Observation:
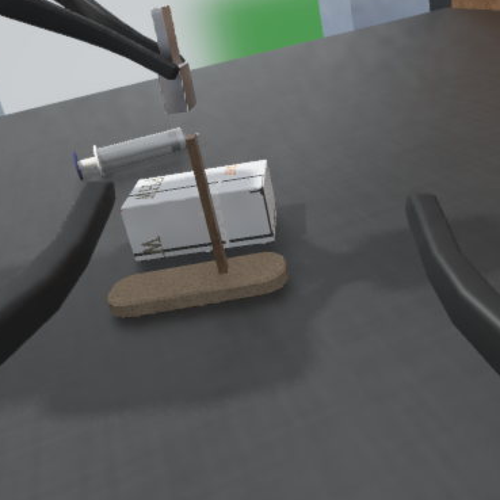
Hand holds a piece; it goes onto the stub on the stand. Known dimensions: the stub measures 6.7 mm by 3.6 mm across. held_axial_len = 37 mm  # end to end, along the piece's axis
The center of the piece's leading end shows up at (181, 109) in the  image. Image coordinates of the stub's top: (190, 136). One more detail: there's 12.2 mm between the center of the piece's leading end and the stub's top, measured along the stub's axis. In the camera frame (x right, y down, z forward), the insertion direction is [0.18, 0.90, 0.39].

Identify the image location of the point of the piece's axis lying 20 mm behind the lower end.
(170, 55)

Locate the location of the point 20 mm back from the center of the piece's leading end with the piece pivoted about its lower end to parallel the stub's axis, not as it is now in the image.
(168, 56)

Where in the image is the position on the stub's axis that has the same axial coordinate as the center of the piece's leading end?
(183, 106)

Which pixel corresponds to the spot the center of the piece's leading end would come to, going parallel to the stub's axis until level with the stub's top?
(189, 139)

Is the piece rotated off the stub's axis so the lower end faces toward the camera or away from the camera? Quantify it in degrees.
2° toward

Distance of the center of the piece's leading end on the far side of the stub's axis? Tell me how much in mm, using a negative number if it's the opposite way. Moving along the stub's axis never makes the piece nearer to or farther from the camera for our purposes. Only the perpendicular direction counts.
-4.4

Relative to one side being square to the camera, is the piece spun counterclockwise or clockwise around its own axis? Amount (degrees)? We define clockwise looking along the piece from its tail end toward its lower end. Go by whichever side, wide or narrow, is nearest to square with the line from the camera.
19° clockwise

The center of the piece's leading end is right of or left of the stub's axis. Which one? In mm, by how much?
0.8 mm left

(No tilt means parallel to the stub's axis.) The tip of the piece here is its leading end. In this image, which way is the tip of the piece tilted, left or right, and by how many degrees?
Left, 2 degrees

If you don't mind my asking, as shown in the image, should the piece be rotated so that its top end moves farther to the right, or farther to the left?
Its top end should move 2° farther to the left.

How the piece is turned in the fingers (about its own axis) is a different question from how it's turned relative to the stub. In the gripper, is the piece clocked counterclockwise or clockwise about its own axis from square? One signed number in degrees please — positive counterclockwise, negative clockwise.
-10
